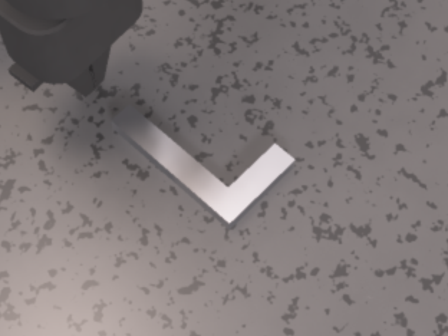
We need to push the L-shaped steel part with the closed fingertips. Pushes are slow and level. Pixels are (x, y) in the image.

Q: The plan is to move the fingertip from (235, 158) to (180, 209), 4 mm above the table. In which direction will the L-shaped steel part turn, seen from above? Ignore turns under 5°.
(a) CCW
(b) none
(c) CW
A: c
